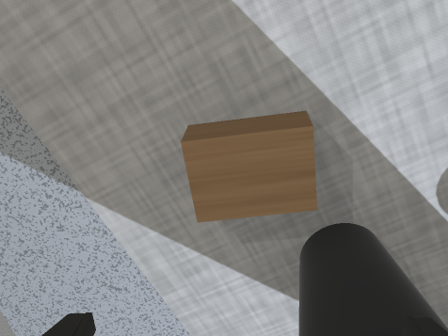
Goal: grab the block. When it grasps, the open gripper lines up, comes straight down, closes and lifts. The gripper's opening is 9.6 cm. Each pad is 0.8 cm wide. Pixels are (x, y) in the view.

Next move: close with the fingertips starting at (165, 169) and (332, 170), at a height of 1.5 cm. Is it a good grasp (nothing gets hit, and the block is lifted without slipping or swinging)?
Yes
